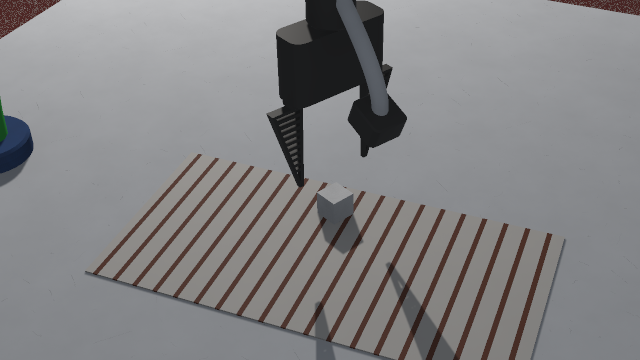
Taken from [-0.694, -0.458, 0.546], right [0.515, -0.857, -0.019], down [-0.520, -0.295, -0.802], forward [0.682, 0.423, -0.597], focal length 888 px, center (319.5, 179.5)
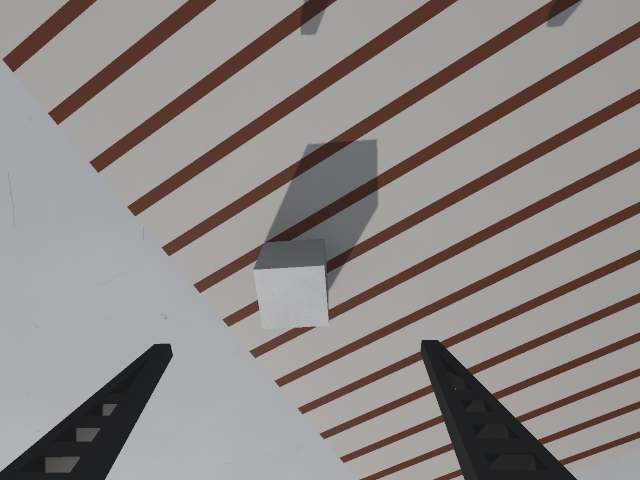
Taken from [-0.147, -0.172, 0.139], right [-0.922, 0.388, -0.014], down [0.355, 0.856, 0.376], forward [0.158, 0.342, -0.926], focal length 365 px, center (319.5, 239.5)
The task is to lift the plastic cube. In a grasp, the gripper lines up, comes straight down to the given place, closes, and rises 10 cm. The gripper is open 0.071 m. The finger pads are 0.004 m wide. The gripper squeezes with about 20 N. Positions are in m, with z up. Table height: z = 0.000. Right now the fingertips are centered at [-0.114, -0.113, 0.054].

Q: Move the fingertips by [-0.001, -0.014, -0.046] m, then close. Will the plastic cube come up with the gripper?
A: No.
